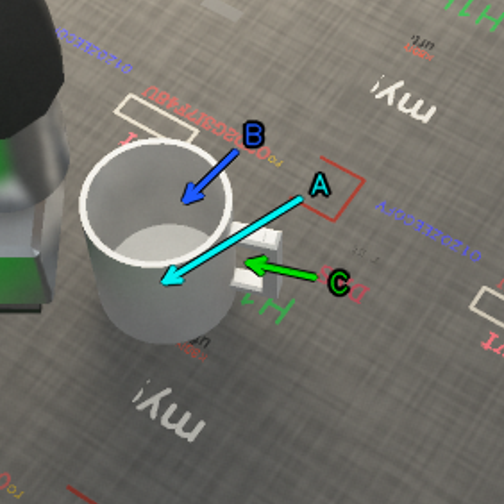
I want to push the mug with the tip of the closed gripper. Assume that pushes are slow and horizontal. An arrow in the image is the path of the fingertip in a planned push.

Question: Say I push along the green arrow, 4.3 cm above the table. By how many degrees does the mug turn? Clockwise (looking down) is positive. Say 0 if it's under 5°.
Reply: 0
